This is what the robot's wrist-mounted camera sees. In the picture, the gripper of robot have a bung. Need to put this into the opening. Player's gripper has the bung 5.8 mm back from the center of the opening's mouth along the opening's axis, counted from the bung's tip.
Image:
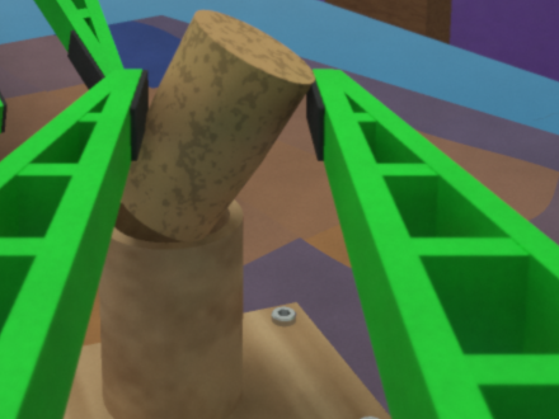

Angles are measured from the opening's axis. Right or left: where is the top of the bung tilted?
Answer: right
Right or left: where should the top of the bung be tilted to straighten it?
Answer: left
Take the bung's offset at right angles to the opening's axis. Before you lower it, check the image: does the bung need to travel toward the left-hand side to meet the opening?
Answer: No
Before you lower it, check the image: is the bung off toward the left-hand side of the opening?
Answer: Yes
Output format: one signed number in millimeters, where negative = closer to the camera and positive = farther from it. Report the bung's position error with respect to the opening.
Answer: -9.6
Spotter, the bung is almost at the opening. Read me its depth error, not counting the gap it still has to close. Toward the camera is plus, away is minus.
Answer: +9.6 mm
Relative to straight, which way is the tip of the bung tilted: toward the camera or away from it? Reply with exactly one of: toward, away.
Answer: away
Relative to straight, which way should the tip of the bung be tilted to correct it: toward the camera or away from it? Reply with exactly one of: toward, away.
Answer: toward
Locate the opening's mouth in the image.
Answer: [170, 214]
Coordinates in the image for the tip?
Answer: [163, 207]
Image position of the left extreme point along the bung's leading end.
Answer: [117, 187]
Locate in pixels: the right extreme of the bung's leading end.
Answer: [208, 227]
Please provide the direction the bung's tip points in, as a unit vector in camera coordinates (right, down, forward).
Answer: [-0.47, 0.86, 0.21]
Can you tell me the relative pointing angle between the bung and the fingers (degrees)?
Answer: 87
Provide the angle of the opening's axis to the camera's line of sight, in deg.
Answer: 64
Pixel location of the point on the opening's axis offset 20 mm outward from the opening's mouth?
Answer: [169, 106]
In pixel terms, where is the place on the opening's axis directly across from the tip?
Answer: [170, 183]
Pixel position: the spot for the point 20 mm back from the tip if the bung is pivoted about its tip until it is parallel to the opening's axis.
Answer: [161, 91]
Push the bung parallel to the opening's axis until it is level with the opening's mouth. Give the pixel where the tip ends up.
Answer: [164, 240]
